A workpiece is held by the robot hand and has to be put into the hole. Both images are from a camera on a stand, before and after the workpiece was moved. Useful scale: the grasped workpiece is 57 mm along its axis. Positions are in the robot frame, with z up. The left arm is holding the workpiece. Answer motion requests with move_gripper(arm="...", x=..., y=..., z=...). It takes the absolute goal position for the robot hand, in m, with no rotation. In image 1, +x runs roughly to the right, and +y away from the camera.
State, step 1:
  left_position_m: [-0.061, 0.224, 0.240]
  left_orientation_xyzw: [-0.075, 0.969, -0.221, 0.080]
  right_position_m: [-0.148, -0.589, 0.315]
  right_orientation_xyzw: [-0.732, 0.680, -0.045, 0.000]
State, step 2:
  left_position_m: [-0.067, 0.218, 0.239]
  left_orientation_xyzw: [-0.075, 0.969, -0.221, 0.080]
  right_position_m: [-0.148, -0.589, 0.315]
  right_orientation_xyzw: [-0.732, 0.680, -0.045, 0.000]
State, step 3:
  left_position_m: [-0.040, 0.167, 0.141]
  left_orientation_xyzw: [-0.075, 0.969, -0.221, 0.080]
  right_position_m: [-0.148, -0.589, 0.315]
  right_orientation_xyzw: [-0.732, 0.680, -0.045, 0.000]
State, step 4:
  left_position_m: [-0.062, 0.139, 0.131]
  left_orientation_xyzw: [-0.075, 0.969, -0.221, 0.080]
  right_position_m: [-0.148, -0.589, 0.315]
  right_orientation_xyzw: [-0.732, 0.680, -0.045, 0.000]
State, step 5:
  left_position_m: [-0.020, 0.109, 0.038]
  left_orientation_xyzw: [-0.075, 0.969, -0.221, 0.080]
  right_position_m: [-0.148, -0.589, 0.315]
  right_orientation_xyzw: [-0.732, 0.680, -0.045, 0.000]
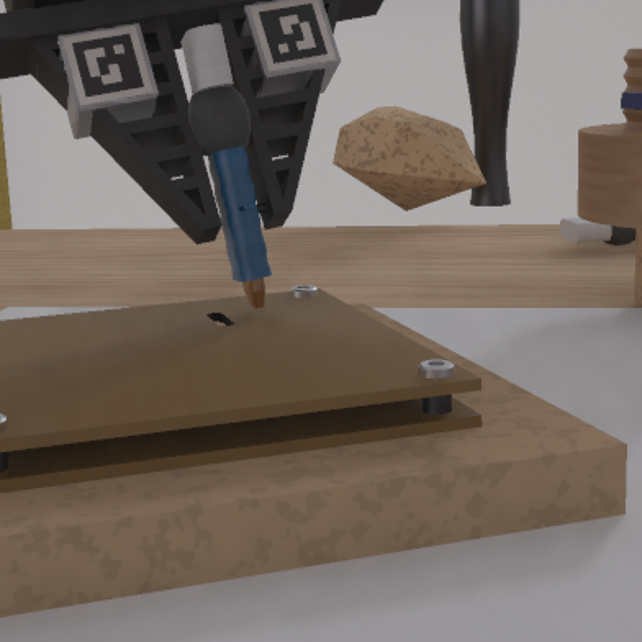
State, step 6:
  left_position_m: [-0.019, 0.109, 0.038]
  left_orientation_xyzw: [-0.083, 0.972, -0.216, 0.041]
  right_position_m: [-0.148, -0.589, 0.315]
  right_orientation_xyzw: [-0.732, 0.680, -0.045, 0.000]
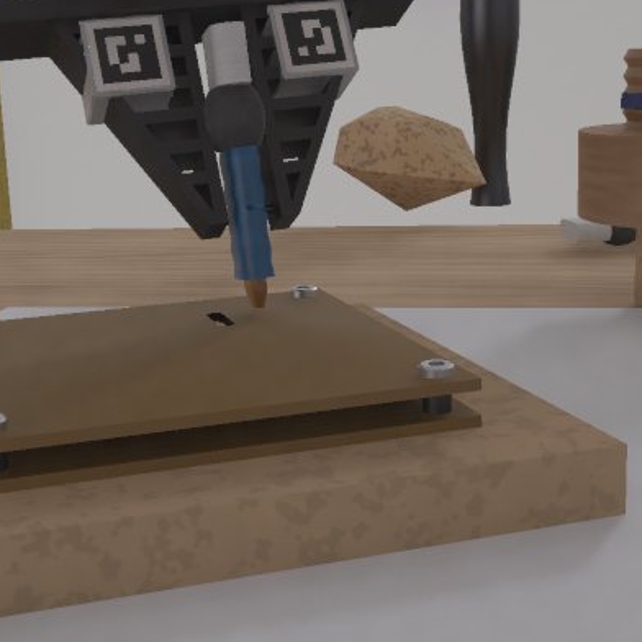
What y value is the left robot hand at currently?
0.109 m
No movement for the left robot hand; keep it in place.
move_gripper(arm="left", x=-0.019, y=0.109, z=0.038)
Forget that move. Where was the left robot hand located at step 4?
[-0.062, 0.139, 0.131]
